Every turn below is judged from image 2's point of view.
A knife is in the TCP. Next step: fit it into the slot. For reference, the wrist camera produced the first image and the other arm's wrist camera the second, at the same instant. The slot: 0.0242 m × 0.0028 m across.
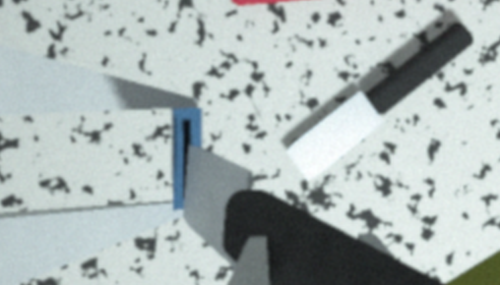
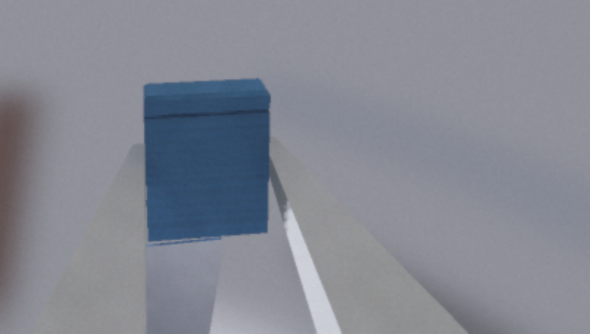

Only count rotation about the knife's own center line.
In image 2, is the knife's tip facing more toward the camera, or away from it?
toward

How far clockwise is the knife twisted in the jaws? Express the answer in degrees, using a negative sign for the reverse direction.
-5.9
